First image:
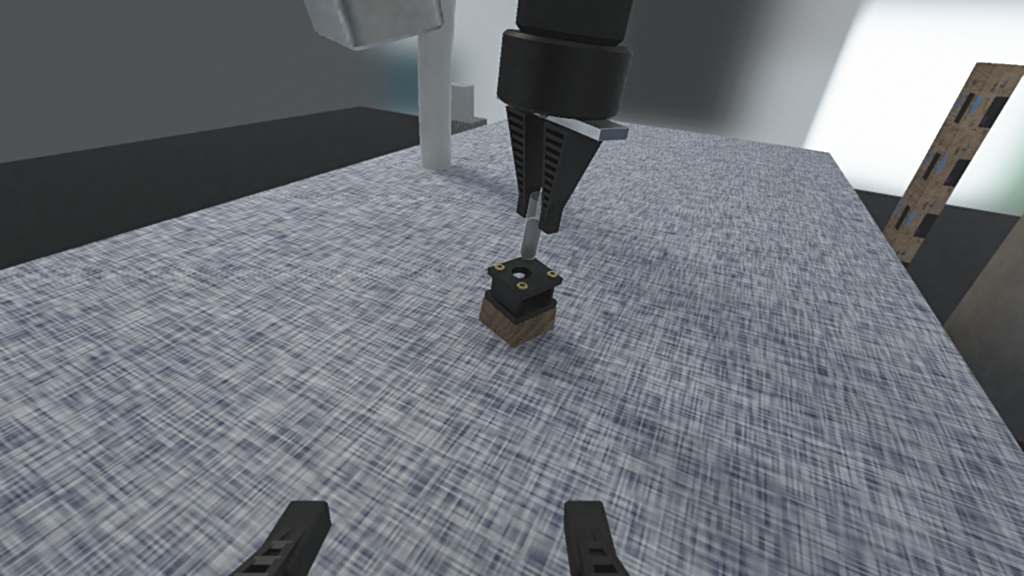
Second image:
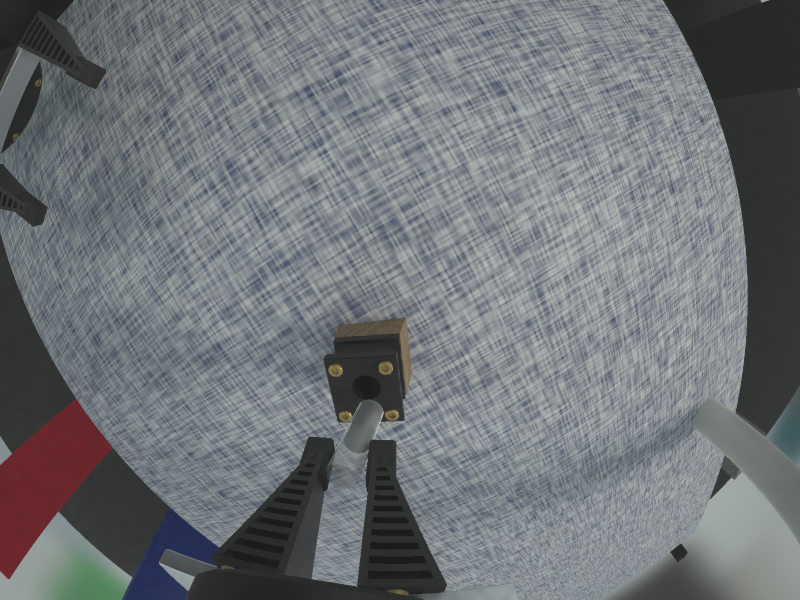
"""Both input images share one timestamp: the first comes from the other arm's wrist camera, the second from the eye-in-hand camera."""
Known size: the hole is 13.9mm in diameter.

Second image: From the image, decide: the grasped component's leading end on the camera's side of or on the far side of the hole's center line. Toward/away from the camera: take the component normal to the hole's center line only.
far side
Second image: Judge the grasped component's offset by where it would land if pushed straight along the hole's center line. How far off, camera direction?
4.2 mm too far from the camera.
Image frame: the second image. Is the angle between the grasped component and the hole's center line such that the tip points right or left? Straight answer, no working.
right
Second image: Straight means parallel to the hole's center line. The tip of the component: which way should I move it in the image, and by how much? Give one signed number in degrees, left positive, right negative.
6°
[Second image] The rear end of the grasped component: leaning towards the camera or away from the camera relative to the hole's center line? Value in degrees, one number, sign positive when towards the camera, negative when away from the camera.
2
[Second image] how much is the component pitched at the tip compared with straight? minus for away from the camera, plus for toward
-2°
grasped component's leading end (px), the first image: (527, 255)
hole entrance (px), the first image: (521, 272)
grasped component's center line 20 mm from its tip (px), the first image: (532, 230)
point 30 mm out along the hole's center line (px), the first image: (528, 233)
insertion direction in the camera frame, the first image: [-0.13, 0.80, 0.59]
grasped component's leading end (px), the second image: (371, 409)
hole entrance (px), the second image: (366, 387)
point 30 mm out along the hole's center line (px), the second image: (356, 426)
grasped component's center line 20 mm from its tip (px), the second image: (359, 435)
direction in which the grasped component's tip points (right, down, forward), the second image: [0.16, -0.21, 0.97]
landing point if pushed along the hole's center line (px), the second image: (373, 396)
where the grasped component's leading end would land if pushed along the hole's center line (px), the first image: (525, 268)
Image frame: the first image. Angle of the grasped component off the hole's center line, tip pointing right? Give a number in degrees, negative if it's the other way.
-1
